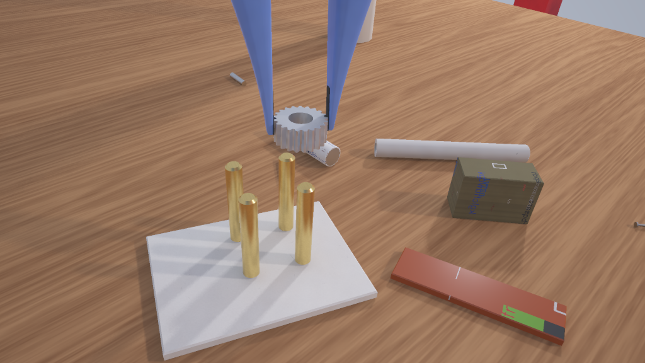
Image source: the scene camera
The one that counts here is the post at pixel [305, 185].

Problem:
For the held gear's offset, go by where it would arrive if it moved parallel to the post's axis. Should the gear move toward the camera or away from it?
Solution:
toward
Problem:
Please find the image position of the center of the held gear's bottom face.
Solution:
(300, 138)
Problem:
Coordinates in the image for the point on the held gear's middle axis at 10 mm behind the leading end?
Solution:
(300, 122)
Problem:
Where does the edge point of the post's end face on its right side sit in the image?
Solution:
(312, 186)
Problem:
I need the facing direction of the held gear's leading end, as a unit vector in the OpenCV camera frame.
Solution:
[-0.06, 0.82, 0.57]
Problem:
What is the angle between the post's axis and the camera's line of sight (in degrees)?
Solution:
54
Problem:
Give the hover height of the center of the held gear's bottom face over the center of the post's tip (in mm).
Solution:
23
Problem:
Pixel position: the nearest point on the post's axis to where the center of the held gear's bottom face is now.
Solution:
(307, 150)
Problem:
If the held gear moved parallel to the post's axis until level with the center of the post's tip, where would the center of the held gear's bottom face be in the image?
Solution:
(298, 173)
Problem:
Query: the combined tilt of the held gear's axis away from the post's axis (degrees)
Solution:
0
